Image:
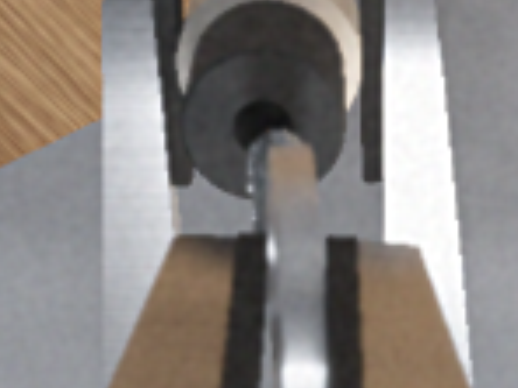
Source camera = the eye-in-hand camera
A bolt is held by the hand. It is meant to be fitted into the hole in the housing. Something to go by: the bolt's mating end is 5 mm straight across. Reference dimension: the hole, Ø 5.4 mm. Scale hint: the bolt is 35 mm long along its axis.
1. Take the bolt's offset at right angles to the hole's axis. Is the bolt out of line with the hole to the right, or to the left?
right

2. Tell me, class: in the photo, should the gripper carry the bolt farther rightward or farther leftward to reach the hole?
It should carry it farther leftward.

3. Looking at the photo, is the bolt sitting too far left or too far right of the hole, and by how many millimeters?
Too far right, 1 mm

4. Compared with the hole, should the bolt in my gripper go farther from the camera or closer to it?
It should go closer to the camera.

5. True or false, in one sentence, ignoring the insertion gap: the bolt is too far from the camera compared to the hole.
True, it is too far from the camera.

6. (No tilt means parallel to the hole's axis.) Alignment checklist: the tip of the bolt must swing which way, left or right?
right

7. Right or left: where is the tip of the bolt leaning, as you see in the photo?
left
